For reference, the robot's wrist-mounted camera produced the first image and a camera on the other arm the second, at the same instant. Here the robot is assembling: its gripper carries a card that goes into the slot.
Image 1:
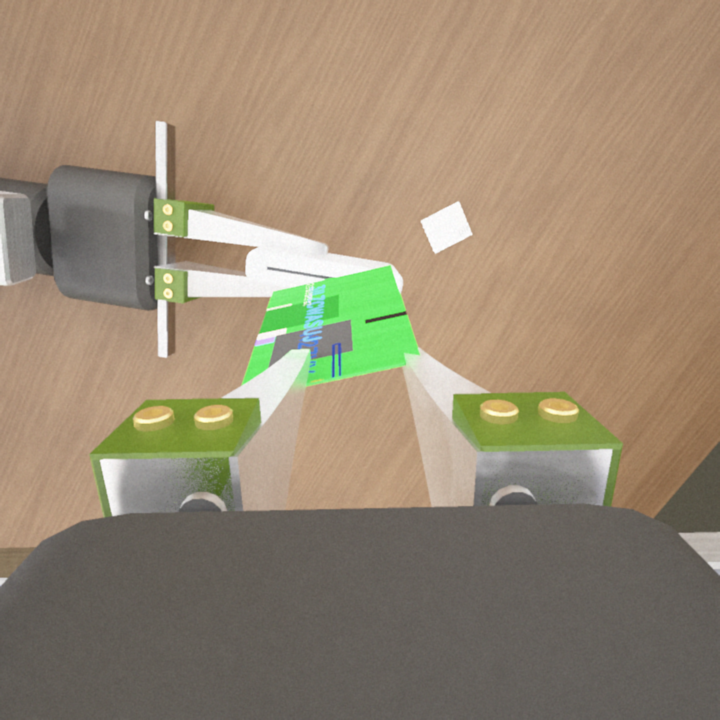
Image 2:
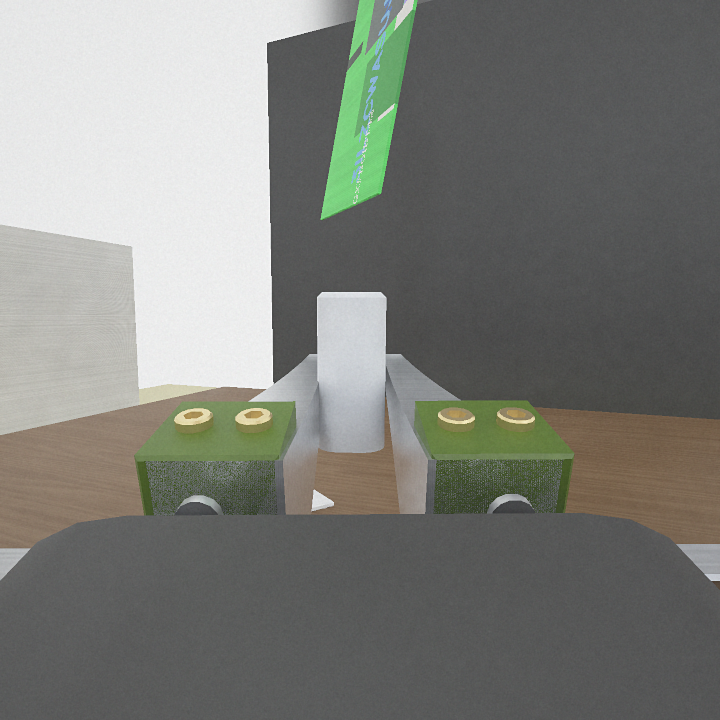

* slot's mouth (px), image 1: (321, 277)
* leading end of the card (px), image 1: (331, 278)
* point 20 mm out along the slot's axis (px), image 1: (319, 283)
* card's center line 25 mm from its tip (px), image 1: (331, 299)
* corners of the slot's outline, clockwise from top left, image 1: (268, 266), (375, 283), (374, 287), (267, 270)
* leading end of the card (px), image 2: (345, 209)
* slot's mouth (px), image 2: (357, 293)
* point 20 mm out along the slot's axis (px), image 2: (357, 224)
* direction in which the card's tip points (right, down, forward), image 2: [-0.19, 0.98, 0.09]
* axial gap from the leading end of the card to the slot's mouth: 25.4 mm
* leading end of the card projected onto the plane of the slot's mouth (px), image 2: (345, 293)
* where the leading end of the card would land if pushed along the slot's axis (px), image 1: (333, 270)

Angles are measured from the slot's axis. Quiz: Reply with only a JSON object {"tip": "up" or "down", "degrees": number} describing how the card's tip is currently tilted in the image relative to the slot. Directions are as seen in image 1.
{"tip": "up", "degrees": 11}

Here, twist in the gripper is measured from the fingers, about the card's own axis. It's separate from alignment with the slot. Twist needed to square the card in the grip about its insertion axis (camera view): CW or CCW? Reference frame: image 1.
CW

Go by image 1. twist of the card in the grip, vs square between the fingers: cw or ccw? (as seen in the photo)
ccw

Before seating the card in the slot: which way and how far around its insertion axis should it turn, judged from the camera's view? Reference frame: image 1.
clockwise 22°

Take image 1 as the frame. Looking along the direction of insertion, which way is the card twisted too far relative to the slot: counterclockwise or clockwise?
counterclockwise

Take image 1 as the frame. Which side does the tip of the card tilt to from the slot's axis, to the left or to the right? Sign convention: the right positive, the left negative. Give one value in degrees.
-1

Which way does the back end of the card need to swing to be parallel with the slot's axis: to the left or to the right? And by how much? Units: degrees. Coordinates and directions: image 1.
1° left

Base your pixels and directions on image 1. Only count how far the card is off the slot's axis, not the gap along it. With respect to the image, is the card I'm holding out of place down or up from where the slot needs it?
up

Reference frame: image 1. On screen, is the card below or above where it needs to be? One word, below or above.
above

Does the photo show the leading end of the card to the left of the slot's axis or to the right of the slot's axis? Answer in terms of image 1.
right
